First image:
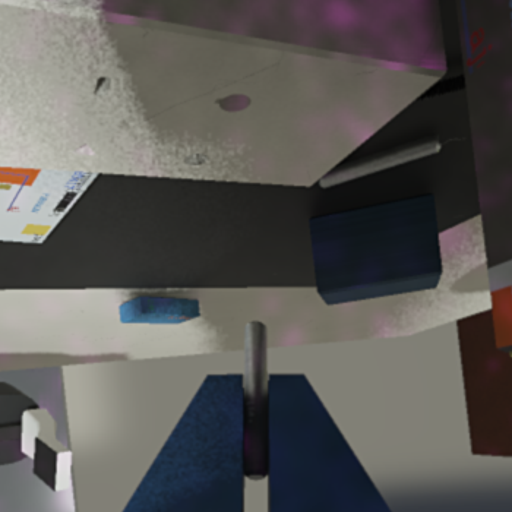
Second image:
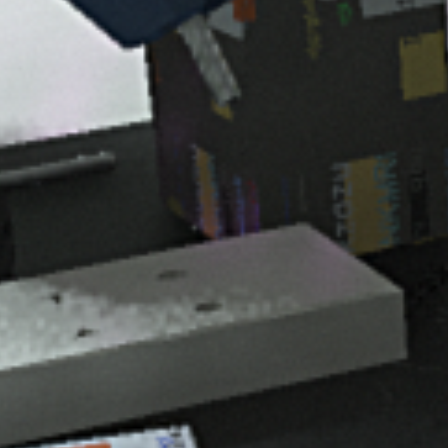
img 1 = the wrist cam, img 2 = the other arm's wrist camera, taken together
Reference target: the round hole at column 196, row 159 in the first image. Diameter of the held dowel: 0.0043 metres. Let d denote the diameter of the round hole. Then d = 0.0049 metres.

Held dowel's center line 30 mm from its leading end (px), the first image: (256, 471)
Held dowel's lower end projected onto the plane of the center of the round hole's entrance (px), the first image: (236, 158)
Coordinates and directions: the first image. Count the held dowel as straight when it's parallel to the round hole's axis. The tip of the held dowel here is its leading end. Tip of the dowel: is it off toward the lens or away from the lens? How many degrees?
Away from the lens, 25°
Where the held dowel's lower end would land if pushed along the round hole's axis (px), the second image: (249, 295)
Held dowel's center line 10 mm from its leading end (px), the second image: (203, 47)
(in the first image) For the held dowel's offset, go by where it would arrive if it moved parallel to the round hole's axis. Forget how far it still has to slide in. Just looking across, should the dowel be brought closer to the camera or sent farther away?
closer
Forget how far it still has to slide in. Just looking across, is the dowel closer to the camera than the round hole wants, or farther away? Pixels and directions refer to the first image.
farther away
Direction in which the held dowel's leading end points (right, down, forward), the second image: [0.45, 0.89, 0.10]
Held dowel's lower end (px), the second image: (231, 103)
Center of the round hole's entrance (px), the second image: (208, 307)
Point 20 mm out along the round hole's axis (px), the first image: (207, 262)
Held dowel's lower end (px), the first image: (255, 325)
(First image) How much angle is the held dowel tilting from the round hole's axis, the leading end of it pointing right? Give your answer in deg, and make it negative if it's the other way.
+6
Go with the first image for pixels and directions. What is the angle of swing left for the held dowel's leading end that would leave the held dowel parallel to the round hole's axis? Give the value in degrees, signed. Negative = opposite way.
+6
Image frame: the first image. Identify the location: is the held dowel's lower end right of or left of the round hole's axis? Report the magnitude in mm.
Right, 7.9 mm
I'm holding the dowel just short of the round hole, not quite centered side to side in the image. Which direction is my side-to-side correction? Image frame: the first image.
Leftward.
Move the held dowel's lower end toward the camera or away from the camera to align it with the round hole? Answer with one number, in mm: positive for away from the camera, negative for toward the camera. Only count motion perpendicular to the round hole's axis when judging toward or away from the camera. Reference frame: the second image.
-3.9
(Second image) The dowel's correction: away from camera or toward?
Toward the camera.
